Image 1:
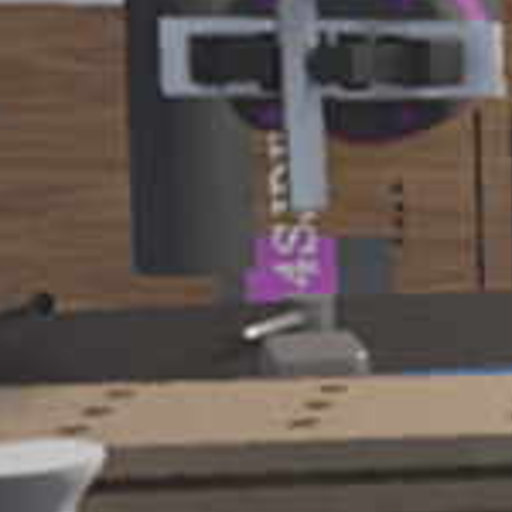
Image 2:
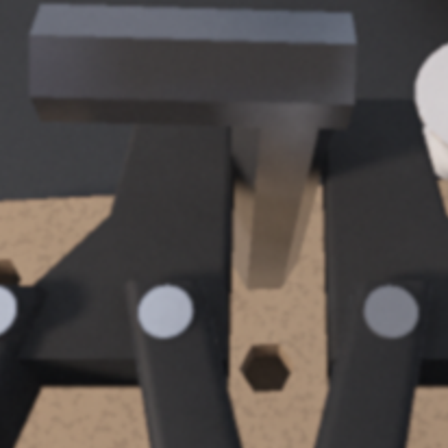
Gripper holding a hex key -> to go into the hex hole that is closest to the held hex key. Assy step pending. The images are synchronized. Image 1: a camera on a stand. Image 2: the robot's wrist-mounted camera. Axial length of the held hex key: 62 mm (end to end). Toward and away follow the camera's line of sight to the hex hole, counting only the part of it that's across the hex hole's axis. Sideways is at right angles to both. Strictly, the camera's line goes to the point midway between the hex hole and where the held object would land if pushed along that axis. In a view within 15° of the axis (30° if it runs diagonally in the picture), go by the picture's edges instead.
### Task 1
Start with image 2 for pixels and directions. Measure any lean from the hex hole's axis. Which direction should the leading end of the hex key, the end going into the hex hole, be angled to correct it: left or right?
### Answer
right
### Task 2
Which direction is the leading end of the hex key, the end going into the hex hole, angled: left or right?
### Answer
left
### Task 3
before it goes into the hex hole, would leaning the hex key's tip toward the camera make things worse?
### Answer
no
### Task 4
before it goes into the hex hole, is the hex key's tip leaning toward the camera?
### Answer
no
